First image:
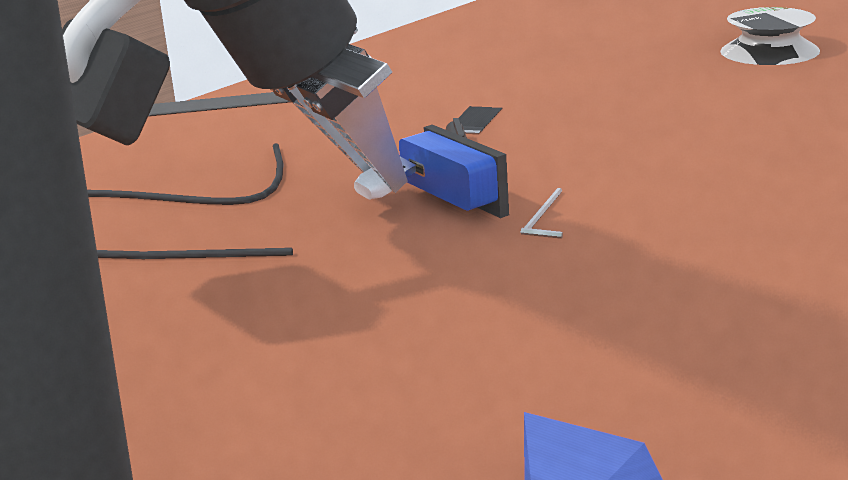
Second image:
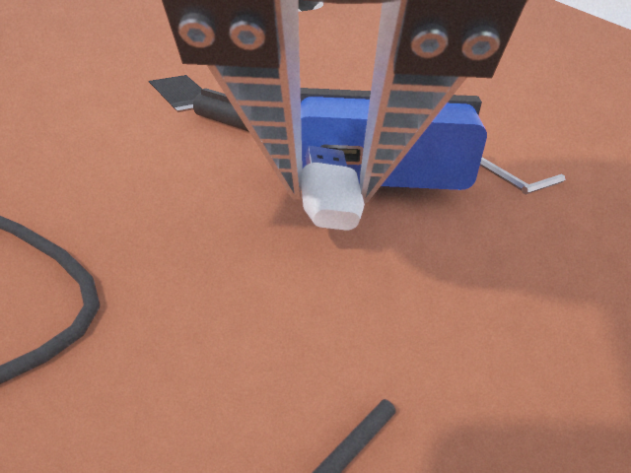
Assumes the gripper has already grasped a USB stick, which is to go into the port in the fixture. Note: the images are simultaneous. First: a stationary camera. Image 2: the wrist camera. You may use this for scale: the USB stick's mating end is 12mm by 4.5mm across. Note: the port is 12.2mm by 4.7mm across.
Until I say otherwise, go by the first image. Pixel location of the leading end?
(408, 163)
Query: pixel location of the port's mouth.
(416, 167)
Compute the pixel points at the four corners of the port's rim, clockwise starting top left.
(409, 160), (423, 166), (423, 175), (410, 168)
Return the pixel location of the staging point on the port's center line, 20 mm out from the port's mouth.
(384, 177)
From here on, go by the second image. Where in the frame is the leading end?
(324, 153)
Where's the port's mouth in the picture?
(341, 154)
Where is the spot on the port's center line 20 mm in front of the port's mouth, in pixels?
(341, 185)
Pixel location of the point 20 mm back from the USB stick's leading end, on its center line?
(331, 192)
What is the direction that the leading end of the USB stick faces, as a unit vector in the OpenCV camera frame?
[-0.10, -0.71, 0.70]
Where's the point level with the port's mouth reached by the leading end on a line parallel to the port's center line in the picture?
(324, 151)
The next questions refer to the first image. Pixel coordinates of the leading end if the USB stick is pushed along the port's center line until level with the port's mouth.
(410, 163)
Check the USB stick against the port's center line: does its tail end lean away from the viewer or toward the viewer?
Toward
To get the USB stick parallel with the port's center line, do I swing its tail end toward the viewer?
No
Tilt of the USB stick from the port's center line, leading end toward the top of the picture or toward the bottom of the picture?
Up
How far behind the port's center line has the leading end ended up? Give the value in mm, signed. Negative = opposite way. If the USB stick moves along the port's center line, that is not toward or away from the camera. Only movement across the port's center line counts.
4.8
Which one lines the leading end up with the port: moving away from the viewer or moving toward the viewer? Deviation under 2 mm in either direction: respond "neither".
Toward
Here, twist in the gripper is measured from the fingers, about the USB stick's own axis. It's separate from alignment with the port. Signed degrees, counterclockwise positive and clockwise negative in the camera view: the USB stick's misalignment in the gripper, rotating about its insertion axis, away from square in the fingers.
-13°
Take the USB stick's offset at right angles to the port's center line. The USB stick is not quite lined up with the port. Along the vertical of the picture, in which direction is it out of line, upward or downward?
Upward
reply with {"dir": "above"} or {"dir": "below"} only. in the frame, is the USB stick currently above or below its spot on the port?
{"dir": "above"}
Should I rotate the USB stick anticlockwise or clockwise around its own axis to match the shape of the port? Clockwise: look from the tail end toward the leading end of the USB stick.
Anticlockwise
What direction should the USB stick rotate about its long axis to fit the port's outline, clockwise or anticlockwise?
Anticlockwise
